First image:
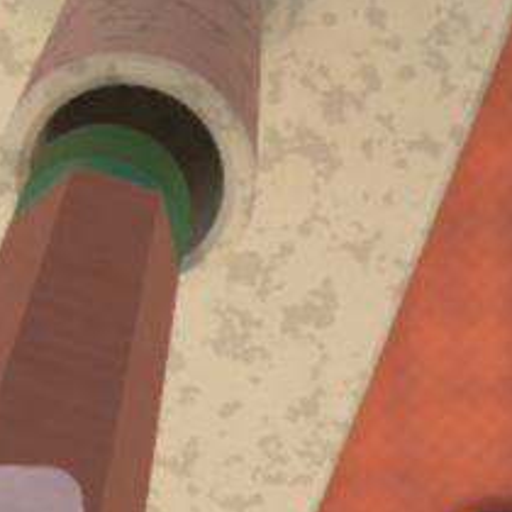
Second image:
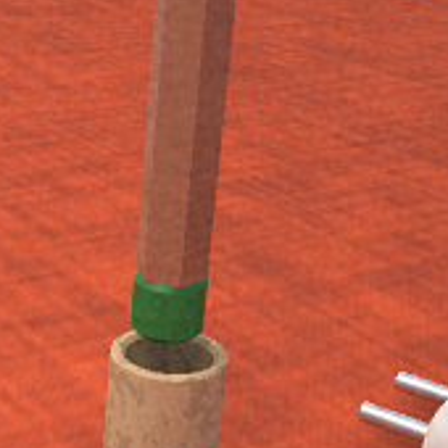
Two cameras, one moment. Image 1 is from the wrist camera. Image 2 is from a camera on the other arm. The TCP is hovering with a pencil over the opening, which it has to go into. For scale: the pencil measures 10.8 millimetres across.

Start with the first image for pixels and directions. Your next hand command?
Shift the pencil 0.9 mm right. Then slide it straight in.
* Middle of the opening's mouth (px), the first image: [125, 183]
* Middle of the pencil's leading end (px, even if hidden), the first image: [107, 201]
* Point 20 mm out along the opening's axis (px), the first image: [100, 288]
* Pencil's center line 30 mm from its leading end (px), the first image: [59, 380]
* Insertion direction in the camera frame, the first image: [0.01, -0.44, 0.90]
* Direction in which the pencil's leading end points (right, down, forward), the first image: [0.01, -0.44, 0.90]
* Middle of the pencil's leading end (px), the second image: [166, 330]
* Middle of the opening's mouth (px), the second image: [169, 351]
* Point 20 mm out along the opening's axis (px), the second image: [181, 224]
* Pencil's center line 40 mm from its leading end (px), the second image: [190, 59]
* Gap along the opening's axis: 3.0 mm
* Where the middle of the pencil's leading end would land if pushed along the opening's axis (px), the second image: [164, 348]
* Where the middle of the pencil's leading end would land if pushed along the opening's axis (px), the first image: [111, 187]
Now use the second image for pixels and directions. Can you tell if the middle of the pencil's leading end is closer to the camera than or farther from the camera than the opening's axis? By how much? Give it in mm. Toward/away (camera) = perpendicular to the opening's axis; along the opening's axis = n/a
Farther, 0.7 mm
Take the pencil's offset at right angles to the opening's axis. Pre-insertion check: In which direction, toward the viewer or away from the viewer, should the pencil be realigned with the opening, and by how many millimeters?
Toward the viewer, 0.7 mm
